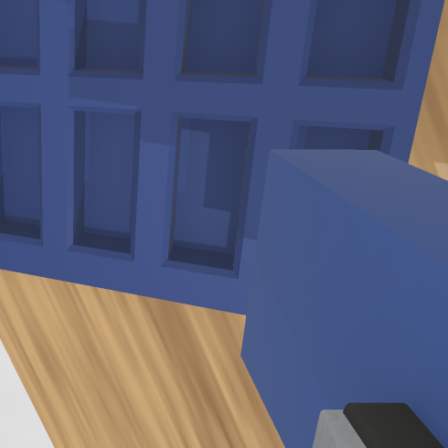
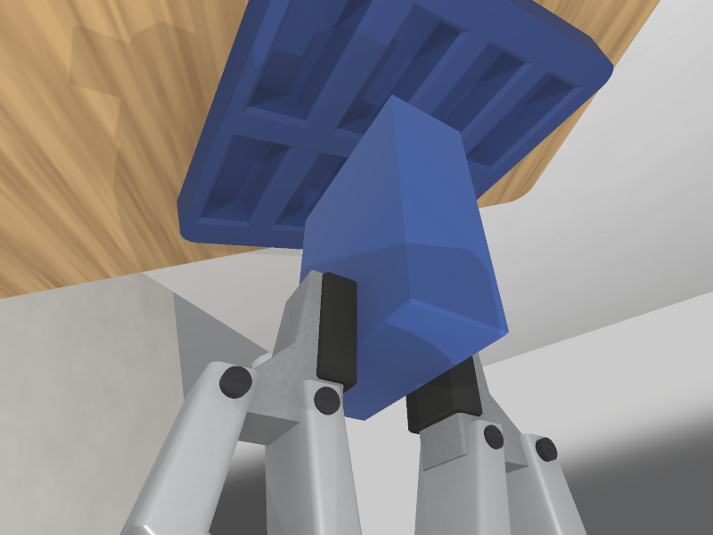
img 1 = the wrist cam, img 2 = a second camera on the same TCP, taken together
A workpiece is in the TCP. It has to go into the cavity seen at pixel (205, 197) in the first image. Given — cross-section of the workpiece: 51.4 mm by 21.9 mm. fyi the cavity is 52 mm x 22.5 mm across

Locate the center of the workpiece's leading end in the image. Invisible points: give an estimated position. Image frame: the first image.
[301, 259]
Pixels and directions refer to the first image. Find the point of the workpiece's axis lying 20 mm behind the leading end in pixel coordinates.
[352, 313]
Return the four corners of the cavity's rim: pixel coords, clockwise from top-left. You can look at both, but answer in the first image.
[177, 118], [250, 123], [232, 273], [166, 262]
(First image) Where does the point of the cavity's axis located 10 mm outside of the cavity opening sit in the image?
[203, 207]
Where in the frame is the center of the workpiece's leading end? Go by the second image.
[375, 178]
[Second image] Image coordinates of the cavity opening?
[396, 86]
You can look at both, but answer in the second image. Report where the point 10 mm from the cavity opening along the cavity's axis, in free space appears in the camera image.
[404, 105]
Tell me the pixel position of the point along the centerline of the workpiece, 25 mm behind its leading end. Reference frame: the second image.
[377, 240]
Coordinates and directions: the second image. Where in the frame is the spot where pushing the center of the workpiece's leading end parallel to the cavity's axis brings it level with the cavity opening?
[336, 76]
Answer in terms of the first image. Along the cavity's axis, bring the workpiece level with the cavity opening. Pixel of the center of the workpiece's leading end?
[285, 195]
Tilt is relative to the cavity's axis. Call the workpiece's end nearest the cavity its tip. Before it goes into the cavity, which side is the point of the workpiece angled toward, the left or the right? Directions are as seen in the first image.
It's angled toward the left.
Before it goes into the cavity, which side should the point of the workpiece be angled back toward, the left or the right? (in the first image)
It should be angled back toward the right.
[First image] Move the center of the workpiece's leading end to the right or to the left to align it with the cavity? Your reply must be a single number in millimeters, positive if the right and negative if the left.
-24.3
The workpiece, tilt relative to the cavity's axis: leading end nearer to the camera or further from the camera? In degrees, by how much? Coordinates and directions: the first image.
4 degrees nearer
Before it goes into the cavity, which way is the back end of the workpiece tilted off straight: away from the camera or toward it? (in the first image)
The back end is tilted 4° away from the camera.
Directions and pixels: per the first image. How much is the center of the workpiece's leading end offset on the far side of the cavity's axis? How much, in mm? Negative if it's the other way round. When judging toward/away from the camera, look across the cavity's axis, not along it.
-1.3
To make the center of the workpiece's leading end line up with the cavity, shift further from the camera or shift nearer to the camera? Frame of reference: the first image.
Further
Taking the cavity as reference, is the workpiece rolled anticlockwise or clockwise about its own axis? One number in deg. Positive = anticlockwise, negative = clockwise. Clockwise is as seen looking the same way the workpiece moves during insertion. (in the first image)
0
